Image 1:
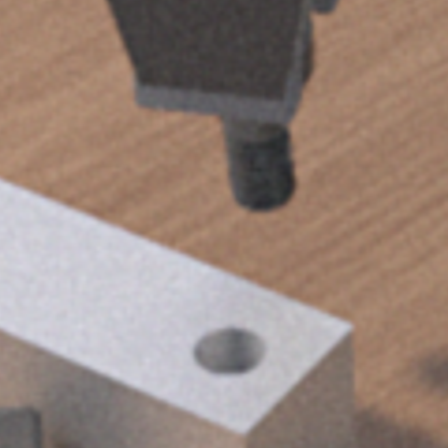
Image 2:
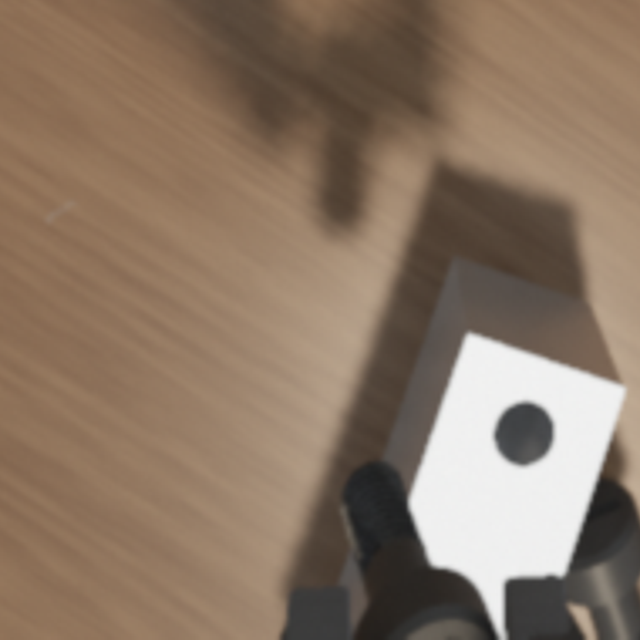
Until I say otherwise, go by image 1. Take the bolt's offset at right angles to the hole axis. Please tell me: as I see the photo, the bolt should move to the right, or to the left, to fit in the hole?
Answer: To the left

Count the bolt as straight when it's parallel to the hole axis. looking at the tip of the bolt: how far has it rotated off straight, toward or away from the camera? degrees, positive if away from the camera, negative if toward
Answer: +12°

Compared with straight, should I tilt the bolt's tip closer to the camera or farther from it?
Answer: Closer to the camera.

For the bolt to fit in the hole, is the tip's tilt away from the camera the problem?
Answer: Yes

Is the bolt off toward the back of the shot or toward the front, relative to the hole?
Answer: Toward the back
